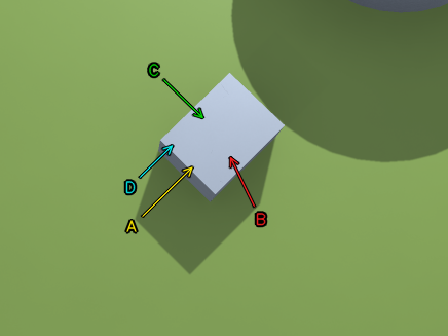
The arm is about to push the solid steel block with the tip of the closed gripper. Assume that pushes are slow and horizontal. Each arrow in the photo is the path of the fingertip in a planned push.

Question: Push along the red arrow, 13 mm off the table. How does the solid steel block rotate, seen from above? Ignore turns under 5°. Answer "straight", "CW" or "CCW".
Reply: straight
